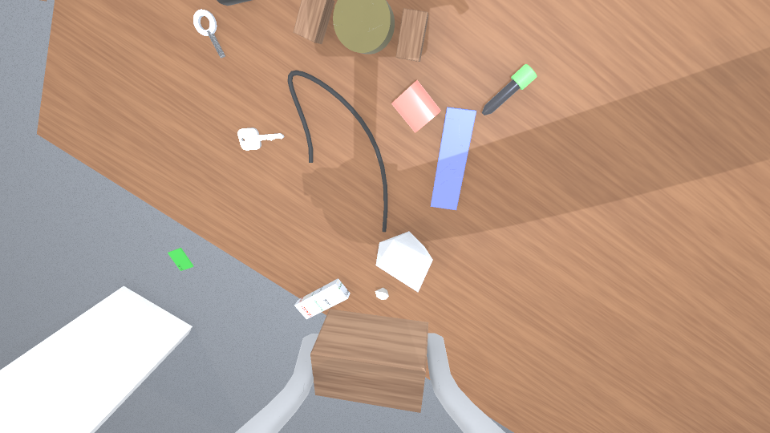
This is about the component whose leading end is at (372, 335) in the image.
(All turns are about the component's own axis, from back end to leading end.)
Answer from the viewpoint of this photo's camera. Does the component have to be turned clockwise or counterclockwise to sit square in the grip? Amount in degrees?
counterclockwise, 9°
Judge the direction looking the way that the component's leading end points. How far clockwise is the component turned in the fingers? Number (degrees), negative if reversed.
-9
